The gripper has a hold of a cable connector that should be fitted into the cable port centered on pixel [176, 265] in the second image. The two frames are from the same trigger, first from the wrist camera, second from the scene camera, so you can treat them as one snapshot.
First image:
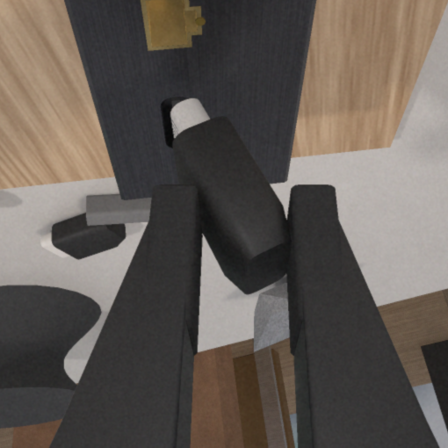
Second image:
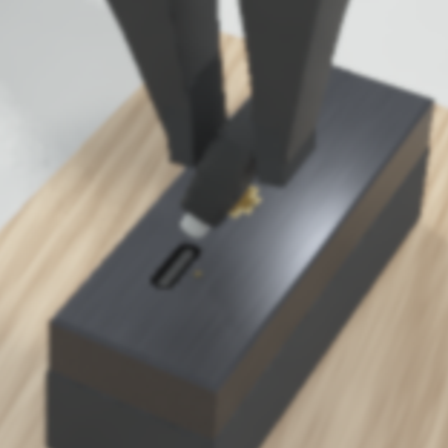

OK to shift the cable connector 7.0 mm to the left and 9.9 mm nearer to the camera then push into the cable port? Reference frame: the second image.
Not yet. Swing the cable connector's back end 17° to the left and 9° further from the camera, pivoting on its tip. Then make that move, and slide it straight in.
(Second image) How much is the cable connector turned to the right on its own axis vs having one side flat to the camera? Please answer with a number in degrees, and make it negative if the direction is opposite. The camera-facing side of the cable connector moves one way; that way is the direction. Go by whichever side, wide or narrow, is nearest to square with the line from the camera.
-7
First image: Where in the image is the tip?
(187, 128)
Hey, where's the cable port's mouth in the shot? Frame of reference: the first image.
(178, 123)
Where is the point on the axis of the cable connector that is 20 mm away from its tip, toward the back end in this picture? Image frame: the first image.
(228, 201)
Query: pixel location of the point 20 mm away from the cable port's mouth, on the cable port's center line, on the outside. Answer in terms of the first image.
(185, 194)
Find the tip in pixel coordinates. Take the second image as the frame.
(205, 212)
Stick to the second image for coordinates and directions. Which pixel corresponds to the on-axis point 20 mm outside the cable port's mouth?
(179, 207)
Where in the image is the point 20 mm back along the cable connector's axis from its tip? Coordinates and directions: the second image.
(231, 164)
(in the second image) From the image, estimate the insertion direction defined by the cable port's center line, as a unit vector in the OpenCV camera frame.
[-0.03, 0.82, 0.57]
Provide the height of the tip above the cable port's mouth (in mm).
10.6 mm
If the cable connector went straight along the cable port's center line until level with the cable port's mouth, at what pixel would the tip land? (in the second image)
(203, 242)
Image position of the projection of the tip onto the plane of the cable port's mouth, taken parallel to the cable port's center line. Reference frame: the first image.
(183, 91)
